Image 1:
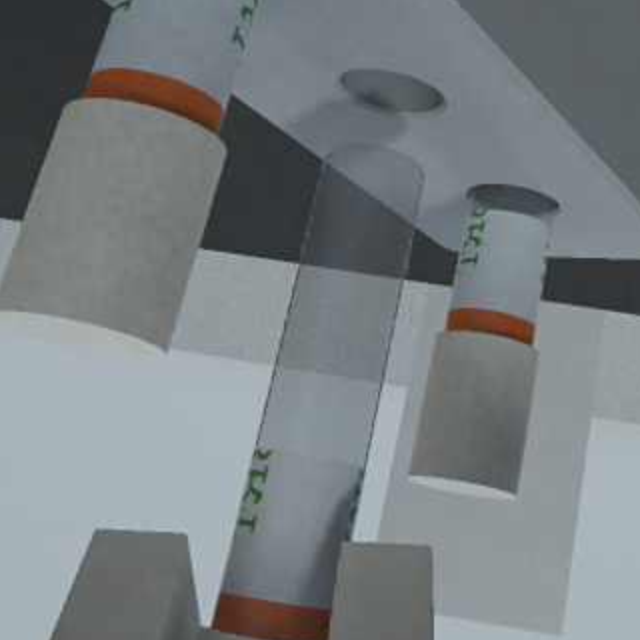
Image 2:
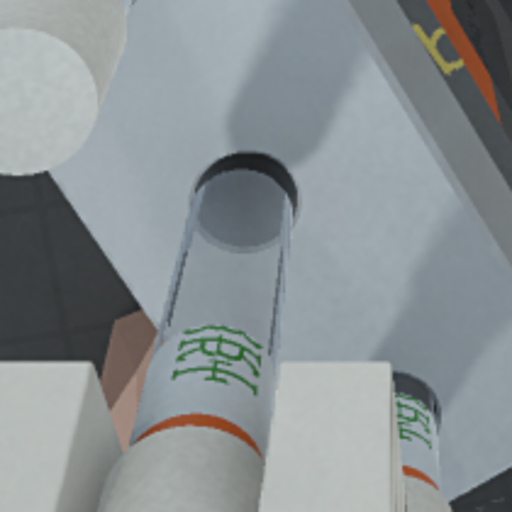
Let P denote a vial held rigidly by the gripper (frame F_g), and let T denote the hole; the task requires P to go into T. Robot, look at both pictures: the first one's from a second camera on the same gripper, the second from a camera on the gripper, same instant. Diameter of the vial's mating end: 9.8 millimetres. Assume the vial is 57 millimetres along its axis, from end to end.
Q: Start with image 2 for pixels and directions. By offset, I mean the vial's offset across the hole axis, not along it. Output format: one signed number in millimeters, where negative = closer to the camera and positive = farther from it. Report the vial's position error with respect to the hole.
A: -2.1
